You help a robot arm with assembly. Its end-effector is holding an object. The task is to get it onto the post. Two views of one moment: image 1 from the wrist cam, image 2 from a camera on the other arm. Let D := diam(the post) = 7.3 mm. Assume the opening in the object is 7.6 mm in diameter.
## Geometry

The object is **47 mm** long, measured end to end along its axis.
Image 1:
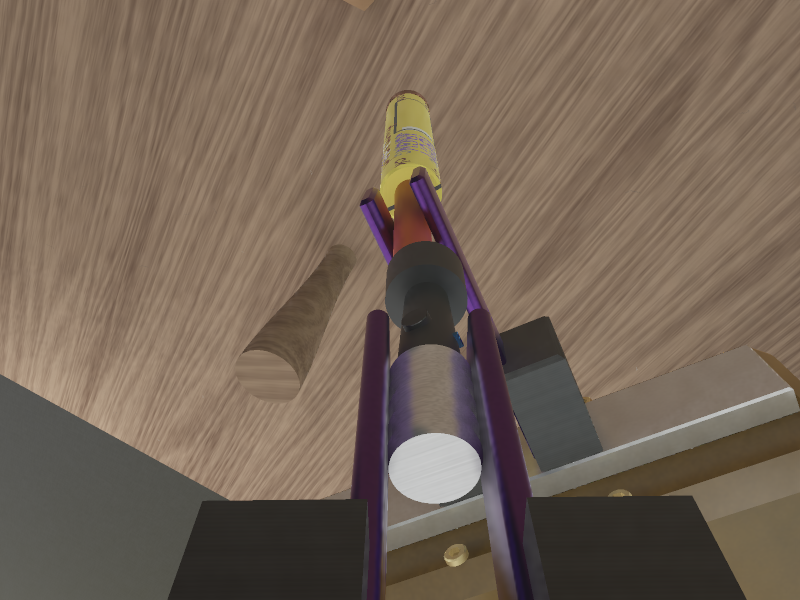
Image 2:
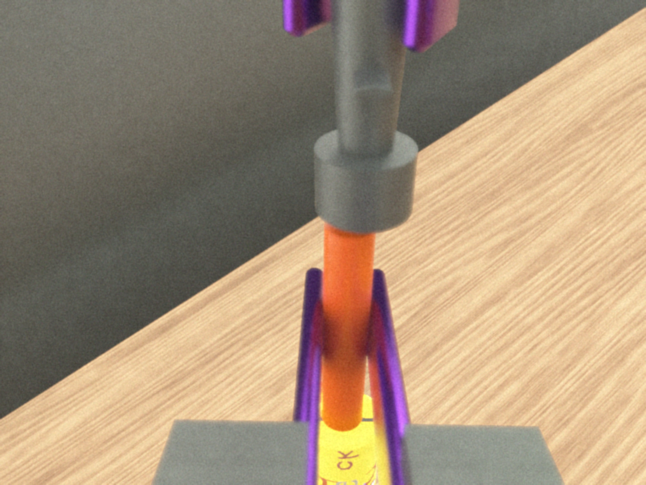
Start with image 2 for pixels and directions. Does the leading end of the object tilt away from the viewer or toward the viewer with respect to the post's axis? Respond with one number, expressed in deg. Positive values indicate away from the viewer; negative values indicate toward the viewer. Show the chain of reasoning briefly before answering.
If it were straight, the object would be seen about 61° from end-on
It's seen about 59° from end-on
Its back end leans 61 - 59 = 2° toward the viewer, so its leading end points away from the viewer
=> 2

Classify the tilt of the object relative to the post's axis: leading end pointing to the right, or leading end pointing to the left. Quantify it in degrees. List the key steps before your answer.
Leading end at (363, 208)
20 mm back along its center line: (368, 59)
If it were straight, that would be at (372, 58)
The difference has a component of 3.4 px to the left
At about 8.64 px/mm, that's 3.4 / 8.64 = 0.4 mm
Its back end leans asin(0.4 / 20) = 1° that way, so its leading end points to the right
=> Right, 1°

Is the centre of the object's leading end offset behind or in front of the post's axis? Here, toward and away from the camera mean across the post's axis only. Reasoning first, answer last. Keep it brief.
Image 2: leading end at (363, 208), post at (350, 224)
Image 1: leading end at (425, 275), post at (413, 267)
Let g be the gap along the axis, d the offset away from image 2's camera, and s the offset to the right in image 2
s ≈ 1.7 mm
In image 2 it looks 2.3 mm out along the axis: 0.86 g + 0.52 d - 0.01 s = 2.3
In image 1 it looks 1.3 mm out along the axis: 0.41 g - 0.86 d - 0.3 s = 1.3
Solving: g = 3.1 mm, d = -0.6 mm
=> In front

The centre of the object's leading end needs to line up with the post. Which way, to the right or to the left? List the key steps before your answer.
Leading end at (363, 208), post at (350, 224)
Gap along the axis ≈ 3.1 mm
Pushed straight on, it lands at (362, 227)
Its miss has a component of 12.5 px to the right
Scale that way ≈ 7.2 px/mm
Offset = 12.5 / 7.2 = 1.7 mm
=> Left

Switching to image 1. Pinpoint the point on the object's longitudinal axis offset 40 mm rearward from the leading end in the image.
(432, 427)

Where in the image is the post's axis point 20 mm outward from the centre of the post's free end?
(415, 323)

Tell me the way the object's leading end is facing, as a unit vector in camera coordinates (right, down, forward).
[0.00, -0.49, 0.87]

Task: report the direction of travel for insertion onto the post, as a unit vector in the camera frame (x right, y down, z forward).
[0.00, -0.45, 0.89]

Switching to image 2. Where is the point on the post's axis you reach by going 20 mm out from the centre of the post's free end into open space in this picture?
(356, 82)

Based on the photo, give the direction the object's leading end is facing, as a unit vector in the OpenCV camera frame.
[0.01, 0.82, 0.57]

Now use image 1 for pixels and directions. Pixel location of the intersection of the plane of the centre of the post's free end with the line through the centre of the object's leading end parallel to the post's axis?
(424, 268)
